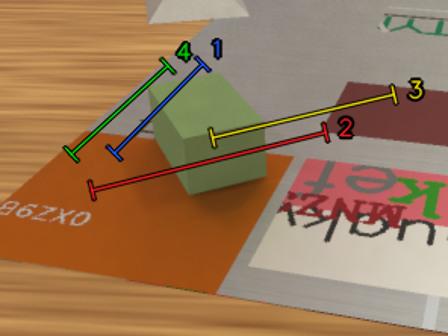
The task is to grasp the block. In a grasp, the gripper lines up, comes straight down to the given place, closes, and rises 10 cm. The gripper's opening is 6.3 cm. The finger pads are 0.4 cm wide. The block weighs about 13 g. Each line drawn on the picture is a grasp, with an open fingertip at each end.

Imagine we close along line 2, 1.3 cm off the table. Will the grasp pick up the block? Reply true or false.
false
